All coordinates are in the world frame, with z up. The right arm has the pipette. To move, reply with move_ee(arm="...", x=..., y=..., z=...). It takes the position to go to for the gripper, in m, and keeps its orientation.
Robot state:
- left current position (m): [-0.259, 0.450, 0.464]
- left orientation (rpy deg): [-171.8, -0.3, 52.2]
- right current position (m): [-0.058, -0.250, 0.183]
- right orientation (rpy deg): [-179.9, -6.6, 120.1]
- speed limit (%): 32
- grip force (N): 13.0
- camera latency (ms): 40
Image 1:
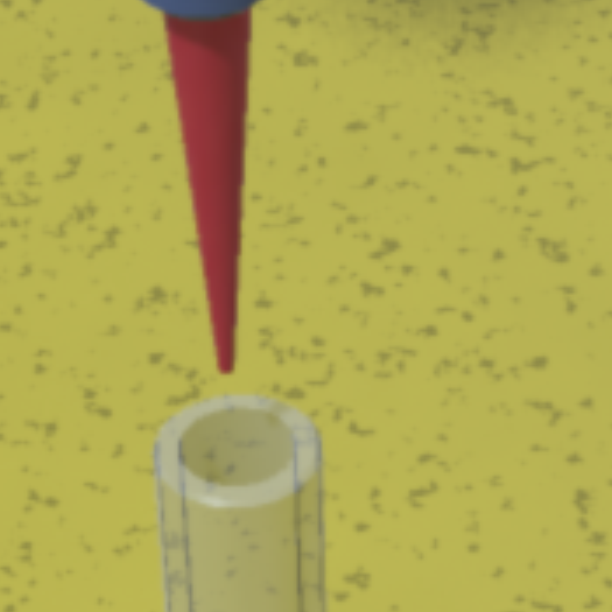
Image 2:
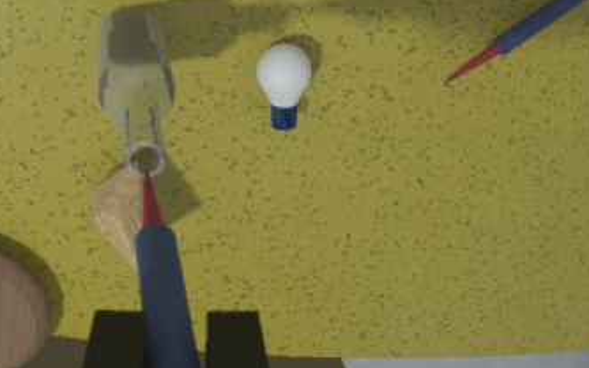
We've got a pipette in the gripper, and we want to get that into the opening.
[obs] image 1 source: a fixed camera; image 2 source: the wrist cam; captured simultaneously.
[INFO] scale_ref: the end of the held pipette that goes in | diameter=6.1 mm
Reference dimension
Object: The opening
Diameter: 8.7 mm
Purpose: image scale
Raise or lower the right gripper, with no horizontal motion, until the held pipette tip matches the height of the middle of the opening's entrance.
move_ee(arm="right", x=-0.058, y=-0.250, z=0.176)

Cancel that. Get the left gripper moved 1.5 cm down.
move_ee(arm="left", x=-0.259, y=0.450, z=0.449)
